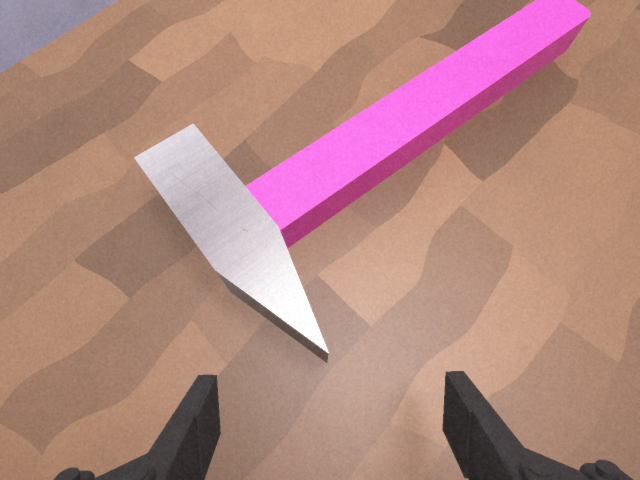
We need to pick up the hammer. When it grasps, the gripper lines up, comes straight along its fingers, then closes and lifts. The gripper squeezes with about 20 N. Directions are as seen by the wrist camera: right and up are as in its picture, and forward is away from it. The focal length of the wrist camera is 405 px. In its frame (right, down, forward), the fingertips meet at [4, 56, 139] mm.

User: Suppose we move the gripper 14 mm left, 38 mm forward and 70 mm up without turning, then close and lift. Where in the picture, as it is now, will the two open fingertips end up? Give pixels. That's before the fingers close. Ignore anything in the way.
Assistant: [208, 209] and [384, 206]

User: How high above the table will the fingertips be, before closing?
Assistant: 24 mm

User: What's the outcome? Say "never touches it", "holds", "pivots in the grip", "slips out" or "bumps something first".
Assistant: bumps something first

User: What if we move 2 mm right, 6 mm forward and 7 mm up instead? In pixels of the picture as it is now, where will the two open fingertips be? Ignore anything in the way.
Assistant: [229, 377] and [444, 374]
